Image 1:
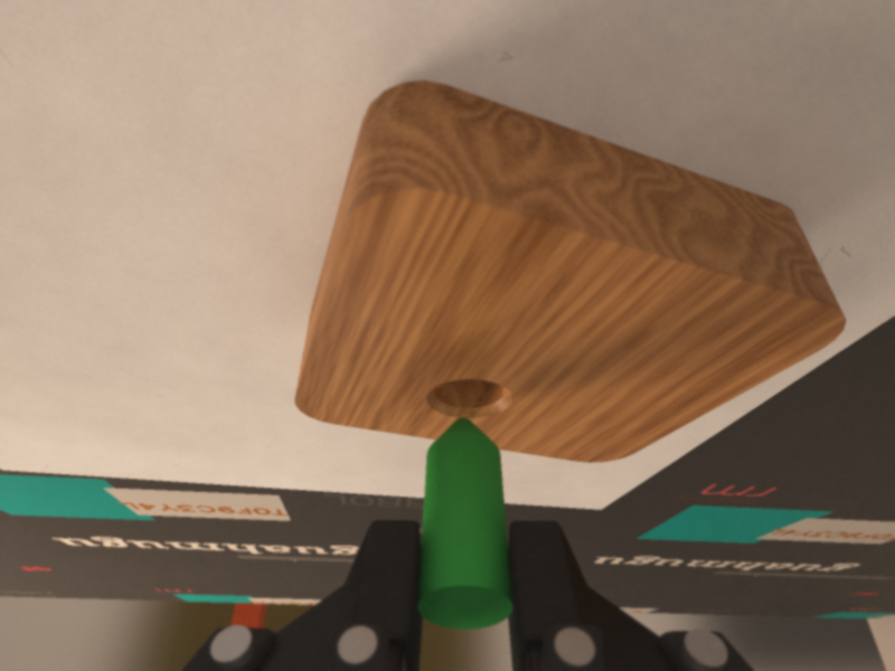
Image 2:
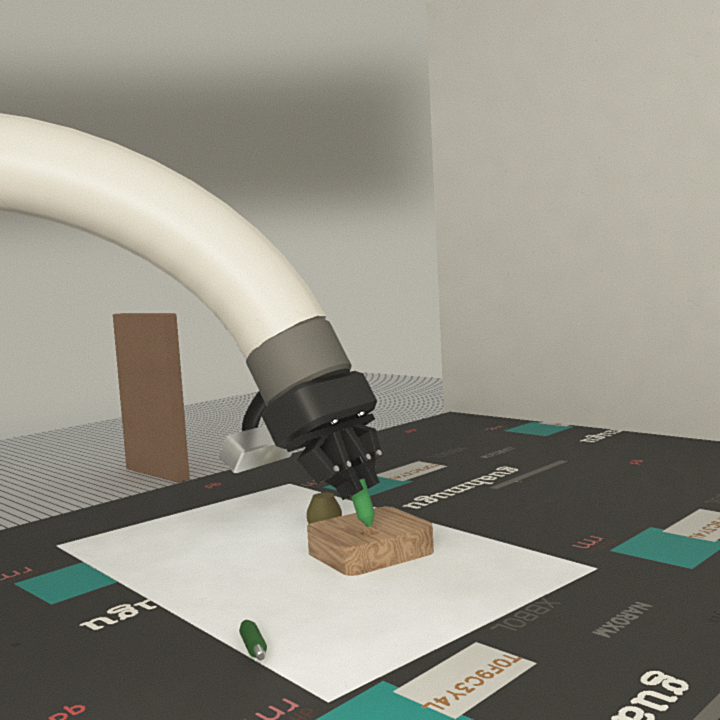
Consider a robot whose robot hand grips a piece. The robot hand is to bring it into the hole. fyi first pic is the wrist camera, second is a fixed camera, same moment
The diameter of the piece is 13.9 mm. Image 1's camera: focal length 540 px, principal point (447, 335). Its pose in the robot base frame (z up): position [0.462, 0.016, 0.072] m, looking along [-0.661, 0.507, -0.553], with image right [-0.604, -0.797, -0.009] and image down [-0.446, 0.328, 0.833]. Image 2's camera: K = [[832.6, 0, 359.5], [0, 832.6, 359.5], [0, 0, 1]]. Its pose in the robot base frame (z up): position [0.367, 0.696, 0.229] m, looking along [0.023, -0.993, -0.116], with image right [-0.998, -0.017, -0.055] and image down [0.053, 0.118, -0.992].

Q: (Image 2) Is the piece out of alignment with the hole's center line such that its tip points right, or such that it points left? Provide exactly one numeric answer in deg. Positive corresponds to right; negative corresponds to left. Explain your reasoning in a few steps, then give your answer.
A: Tip at (369, 526)
20 mm back along its center line: (361, 501)
If it were straight, that would be at (368, 501)
The difference has a component of 6.3 px left
At about 1.3 px/mm, that's 6.3 / 1.3 = 4.8 mm
Its tail end leans asin(4.8 / 20) = 14° that way, so its tip points right
Final answer: 14
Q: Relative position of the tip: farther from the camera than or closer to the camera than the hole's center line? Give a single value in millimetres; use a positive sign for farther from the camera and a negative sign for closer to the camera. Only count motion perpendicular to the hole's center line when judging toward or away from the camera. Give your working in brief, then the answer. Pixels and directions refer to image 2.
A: Image 2: tip at (369, 526), hole at (369, 531)
Image 1: tip at (463, 423), hole at (469, 399)
Let g be the gap along the axis, d the offset away from image 2's camera, and s the offset to the right in image 2
s ≈ 0.0 mm
In image 2 it looks 4.0 mm out along the axis: 0.95 g + 0.31 d = 4.0
In image 1 it looks -1.3 mm across the axis (right is positive): 0.81 d + 0.59 s = -1.3
Solving: g = 4.7 mm, d = -1.6 mm
Final answer: -1.6
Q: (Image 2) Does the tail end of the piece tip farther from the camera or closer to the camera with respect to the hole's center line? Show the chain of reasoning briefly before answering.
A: If it were straight, the piece would be seen about 72° from end-on
It's seen about 83° from end-on
Its tail end leans 83 - 72 = 11° farther from the camera, so its tip points closer to the camera
Final answer: farther
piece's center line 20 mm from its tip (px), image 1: (464, 512)
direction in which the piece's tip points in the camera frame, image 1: [0.01, -0.62, 0.78]
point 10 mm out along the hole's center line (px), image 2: (369, 519)
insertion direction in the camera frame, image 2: [0.06, 0.99, 0.12]
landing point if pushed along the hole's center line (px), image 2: (369, 532)
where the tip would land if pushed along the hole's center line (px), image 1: (463, 402)
